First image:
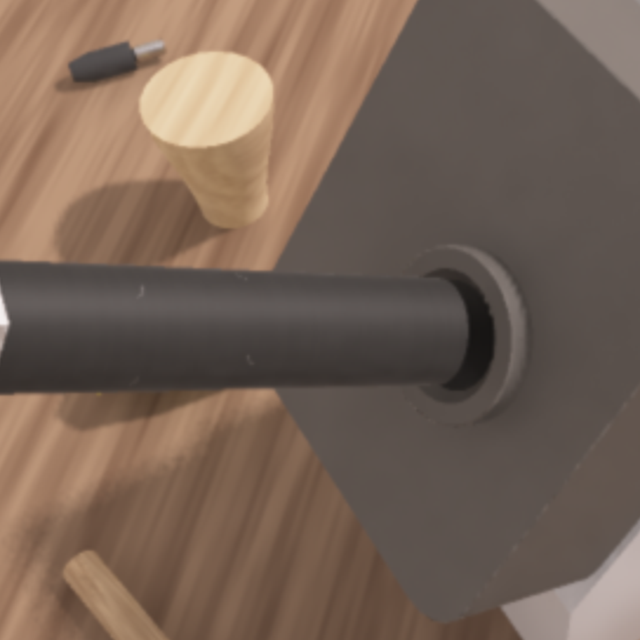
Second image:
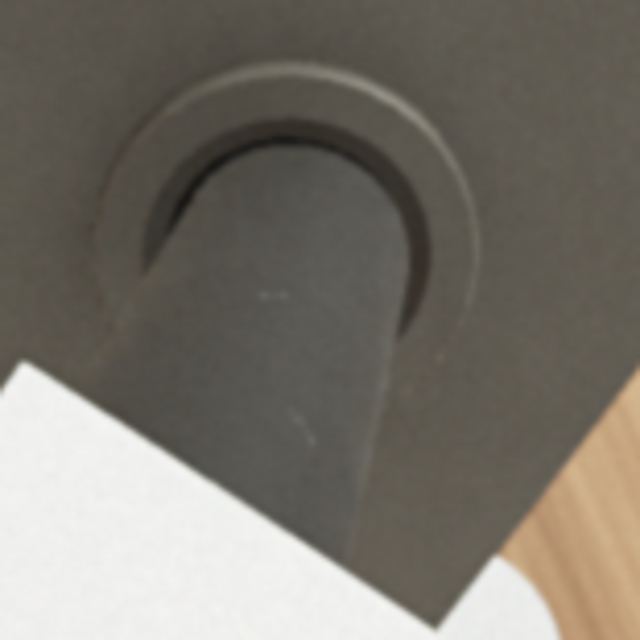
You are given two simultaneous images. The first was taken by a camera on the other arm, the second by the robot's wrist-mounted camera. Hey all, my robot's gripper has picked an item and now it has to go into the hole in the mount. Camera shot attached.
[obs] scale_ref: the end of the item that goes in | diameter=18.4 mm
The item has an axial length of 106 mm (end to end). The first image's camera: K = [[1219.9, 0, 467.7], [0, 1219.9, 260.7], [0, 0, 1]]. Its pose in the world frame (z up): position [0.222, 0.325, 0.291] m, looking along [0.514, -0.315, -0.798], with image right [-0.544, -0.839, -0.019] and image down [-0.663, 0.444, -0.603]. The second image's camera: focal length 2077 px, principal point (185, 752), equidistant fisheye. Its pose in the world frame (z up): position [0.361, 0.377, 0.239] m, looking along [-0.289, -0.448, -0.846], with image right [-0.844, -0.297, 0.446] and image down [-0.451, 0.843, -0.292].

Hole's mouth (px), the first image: (445, 335)
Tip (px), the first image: (436, 331)
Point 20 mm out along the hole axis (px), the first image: (358, 342)
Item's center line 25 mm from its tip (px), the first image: (307, 330)
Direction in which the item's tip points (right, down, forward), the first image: [0.80, 0.04, 0.60]
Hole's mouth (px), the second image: (286, 258)
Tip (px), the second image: (293, 257)
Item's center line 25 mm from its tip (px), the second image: (254, 355)
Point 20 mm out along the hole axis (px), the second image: (304, 340)
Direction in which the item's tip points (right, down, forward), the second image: [0.15, -0.49, 0.86]
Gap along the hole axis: 0.0029 m
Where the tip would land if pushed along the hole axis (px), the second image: (291, 246)
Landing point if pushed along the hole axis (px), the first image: (447, 330)

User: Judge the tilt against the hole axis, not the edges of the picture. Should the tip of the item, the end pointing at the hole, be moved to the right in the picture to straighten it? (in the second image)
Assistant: No

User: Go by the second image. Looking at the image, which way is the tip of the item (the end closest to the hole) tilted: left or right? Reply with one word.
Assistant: right

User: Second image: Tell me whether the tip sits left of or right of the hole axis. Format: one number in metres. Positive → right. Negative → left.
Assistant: 0.0005

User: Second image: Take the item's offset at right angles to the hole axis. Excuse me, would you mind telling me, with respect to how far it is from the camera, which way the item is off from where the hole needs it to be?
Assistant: Too near the camera

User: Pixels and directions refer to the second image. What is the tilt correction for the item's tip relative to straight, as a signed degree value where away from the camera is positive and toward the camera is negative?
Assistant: -4°

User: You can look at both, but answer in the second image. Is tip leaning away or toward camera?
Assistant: away

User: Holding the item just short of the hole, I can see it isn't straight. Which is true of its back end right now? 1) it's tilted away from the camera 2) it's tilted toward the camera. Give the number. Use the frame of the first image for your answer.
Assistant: 1

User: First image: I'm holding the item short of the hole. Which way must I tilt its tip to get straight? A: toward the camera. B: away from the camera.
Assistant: B
